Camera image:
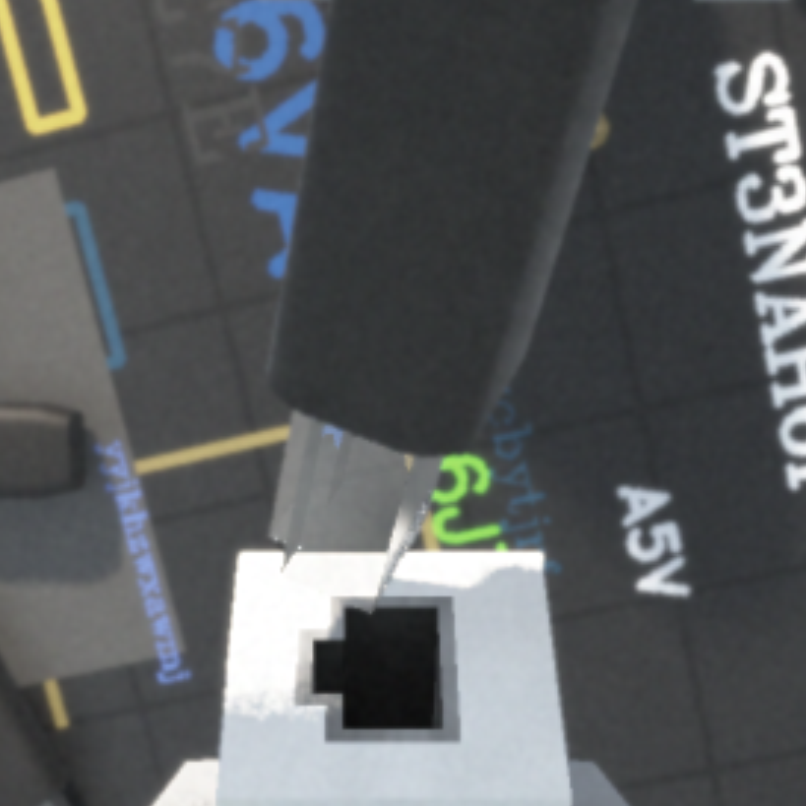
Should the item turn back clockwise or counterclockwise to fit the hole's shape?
counterclockwise

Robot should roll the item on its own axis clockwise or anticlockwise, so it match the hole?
anticlockwise

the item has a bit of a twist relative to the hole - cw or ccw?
cw

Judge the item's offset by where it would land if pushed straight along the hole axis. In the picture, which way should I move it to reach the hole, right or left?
right

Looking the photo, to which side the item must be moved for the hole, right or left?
Right

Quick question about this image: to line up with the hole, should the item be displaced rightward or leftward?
It should be displaced rightward.

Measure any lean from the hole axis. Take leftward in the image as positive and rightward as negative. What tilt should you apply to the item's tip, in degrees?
-11°

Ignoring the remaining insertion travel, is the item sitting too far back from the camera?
Yes.

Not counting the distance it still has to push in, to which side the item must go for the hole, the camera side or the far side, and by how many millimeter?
To the camera side, 3.9 mm.

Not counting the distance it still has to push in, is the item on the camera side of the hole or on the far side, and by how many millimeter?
On the far side, 3.9 mm.
